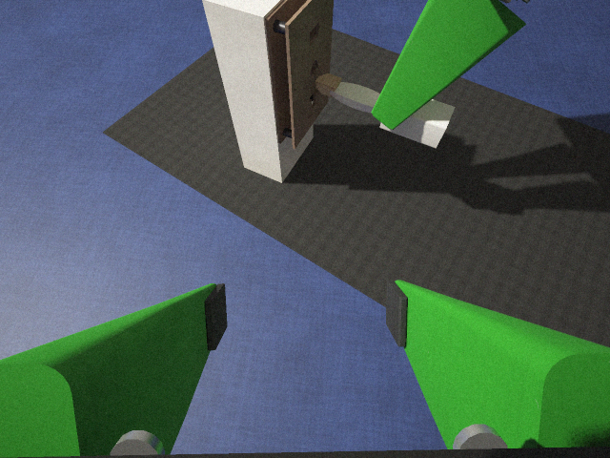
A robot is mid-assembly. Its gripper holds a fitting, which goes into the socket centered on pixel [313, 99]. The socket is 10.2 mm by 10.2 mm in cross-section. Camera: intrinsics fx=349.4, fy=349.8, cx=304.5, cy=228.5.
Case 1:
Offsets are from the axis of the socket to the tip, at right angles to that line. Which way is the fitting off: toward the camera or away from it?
Toward the camera, 7 mm.

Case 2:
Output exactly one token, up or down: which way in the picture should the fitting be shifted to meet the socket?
down

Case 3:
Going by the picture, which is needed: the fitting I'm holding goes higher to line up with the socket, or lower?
lower

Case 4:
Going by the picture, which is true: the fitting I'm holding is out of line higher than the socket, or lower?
higher
